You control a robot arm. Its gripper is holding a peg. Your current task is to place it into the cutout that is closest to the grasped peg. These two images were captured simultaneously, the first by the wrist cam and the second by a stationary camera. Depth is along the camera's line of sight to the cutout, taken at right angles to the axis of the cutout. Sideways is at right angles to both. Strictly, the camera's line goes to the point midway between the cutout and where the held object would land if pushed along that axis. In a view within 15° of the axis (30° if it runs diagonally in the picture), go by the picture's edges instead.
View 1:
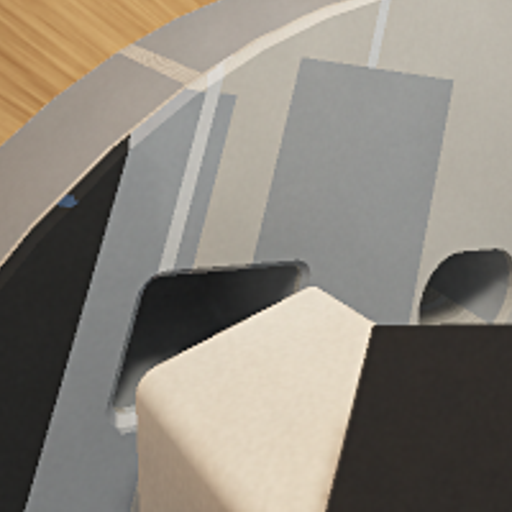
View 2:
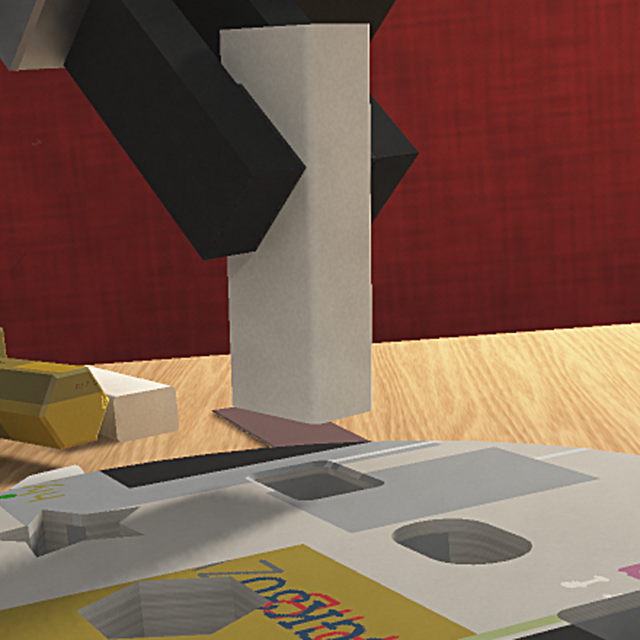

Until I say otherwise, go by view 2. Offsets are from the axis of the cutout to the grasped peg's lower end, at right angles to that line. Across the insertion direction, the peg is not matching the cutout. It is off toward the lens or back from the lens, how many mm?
Back from the lens, 2.7 mm.
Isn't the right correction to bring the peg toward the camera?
Yes
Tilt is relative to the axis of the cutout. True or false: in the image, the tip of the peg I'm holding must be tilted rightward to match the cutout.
True
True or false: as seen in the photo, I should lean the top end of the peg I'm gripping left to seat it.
True
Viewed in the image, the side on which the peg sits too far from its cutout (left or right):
Left
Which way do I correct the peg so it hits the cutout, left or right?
right
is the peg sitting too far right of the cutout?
no
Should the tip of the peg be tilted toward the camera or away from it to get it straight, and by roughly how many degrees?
Toward the camera, 2°
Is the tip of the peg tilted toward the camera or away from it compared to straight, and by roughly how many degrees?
Away from the camera, 2°
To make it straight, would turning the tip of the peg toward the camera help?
Yes
